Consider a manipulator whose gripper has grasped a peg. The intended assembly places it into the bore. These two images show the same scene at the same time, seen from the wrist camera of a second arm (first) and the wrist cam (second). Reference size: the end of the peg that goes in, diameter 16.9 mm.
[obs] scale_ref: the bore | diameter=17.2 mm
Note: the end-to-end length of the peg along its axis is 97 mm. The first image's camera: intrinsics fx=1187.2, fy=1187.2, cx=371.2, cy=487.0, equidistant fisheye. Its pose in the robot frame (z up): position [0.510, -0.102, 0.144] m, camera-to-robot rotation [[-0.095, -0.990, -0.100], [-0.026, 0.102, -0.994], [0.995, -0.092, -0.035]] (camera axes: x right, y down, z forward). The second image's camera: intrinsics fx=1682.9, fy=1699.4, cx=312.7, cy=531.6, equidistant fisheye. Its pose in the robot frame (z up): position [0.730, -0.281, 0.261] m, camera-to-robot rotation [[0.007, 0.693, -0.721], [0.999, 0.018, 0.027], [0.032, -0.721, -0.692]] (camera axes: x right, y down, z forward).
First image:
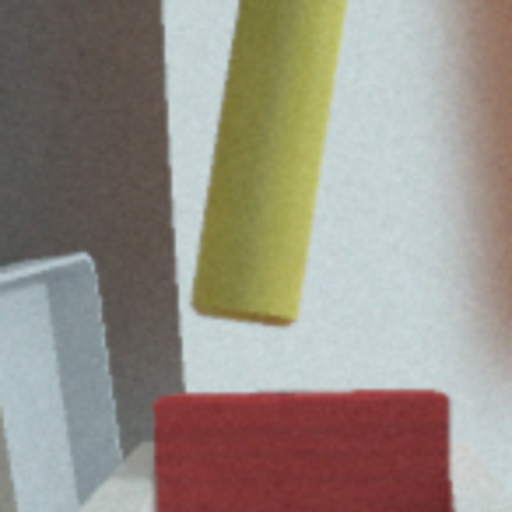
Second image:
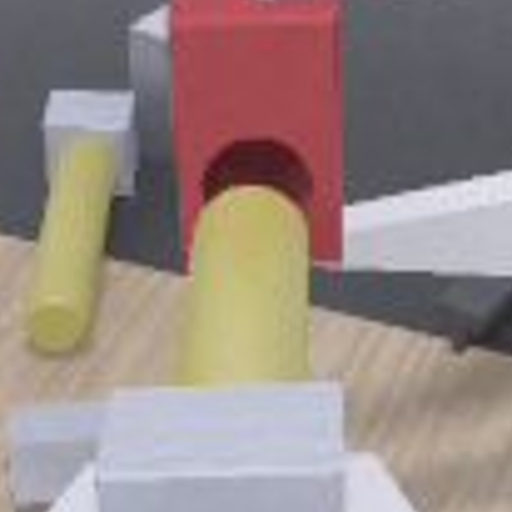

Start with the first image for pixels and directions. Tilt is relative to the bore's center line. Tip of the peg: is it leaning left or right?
Left.

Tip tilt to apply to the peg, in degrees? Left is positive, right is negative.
-9°

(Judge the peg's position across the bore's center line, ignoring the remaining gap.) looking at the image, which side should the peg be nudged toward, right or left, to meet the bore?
right

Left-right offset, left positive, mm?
2 mm
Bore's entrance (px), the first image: (259, 393)
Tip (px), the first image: (242, 321)
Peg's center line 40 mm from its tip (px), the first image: (281, 70)
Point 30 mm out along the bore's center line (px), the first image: (256, 199)
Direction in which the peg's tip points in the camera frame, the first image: [-0.15, 0.98, 0.10]
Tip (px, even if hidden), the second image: (251, 236)
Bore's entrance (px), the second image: (257, 187)
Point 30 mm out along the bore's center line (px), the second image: (253, 287)
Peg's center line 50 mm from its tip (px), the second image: (240, 376)
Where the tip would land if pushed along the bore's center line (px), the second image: (252, 201)
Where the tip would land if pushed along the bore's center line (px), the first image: (243, 393)

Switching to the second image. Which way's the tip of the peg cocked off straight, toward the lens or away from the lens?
Away

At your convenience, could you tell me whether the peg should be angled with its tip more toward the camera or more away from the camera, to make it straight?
Toward

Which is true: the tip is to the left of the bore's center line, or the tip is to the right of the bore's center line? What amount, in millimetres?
Left, 1 mm

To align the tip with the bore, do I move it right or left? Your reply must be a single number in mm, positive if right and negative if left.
1

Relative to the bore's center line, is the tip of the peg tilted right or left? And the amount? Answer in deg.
Right, 1 deg
